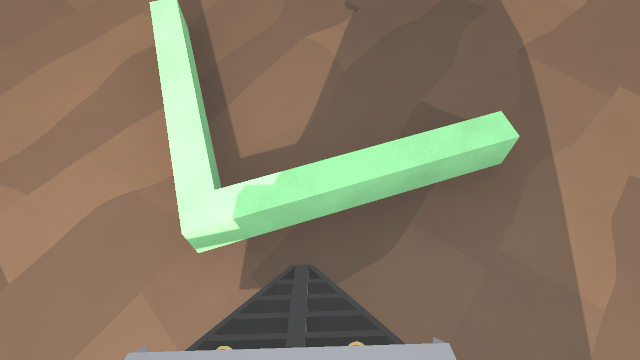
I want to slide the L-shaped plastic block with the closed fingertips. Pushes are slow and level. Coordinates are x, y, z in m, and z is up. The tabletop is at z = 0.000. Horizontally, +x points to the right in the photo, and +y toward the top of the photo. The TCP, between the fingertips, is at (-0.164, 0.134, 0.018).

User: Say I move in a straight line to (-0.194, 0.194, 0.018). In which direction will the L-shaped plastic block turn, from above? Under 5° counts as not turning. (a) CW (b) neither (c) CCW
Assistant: a

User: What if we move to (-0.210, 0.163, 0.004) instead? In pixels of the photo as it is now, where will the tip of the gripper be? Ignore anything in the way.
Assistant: (211, 228)
